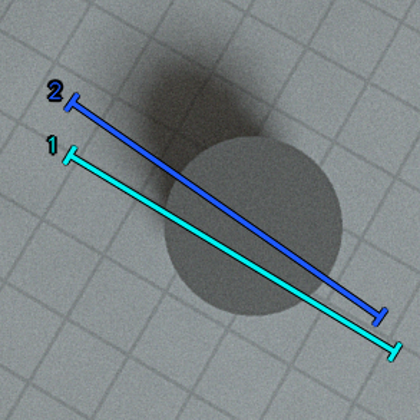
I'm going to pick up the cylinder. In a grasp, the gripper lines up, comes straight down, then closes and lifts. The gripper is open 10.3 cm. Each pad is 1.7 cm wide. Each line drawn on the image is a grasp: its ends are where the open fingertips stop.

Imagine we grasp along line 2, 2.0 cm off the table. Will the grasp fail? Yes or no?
No
